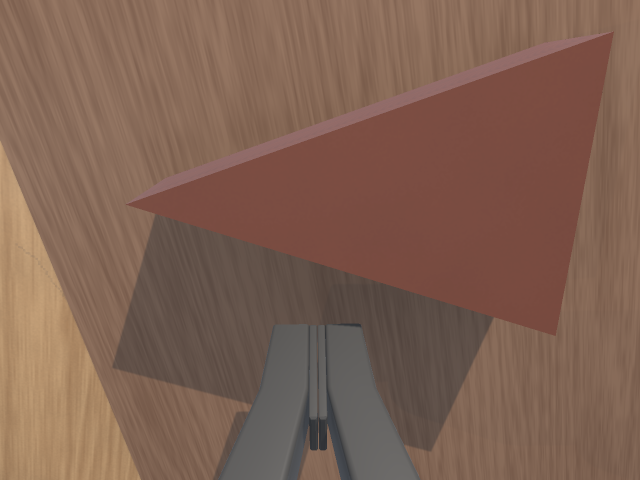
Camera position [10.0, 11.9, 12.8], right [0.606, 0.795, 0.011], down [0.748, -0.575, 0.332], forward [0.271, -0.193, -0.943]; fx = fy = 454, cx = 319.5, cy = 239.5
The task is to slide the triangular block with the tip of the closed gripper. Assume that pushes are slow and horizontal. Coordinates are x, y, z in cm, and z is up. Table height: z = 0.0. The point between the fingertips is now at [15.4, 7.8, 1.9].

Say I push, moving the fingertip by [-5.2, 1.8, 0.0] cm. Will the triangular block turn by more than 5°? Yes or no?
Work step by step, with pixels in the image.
The push goes from [317, 341] to [245, 153].
In the image, it goes mostly up.
The center of mass is at [416, 187]. Projected to the push's height, it's at [419, 191].
The push's line passes left of the center of mass.
Pushing up, left of the center of mass, turns it clockwise.
Answer: Yes

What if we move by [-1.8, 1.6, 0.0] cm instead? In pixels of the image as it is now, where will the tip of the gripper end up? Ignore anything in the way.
[324, 261]

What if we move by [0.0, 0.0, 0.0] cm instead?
[317, 341]
